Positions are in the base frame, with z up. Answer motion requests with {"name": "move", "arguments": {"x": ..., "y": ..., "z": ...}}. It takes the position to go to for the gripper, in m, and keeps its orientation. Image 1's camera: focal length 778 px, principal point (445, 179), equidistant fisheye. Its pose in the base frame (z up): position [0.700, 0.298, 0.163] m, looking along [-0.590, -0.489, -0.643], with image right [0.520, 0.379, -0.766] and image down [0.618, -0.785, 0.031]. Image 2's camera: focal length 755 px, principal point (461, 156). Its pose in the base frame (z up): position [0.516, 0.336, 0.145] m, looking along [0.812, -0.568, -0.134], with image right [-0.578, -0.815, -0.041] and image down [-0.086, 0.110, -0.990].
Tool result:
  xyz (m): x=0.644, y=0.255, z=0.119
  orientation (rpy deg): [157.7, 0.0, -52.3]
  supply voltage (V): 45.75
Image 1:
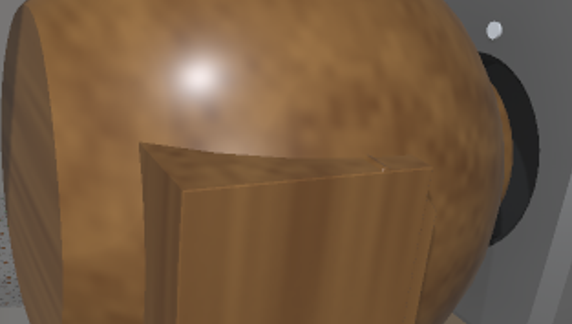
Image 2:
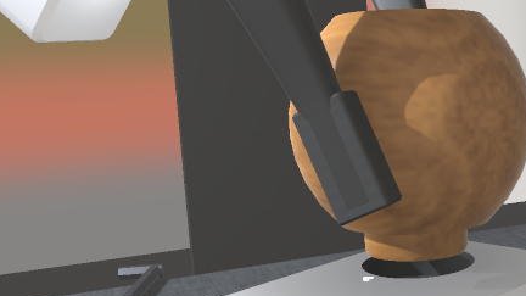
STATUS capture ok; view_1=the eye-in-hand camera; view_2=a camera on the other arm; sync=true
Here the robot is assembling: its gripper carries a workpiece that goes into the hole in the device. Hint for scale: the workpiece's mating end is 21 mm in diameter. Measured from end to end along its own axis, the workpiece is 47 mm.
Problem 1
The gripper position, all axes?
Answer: x=0.644, y=0.255, z=0.119

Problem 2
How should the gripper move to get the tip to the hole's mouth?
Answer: {"name": "move", "arguments": {"x": 0.644, "y": 0.255, "z": 0.116}}
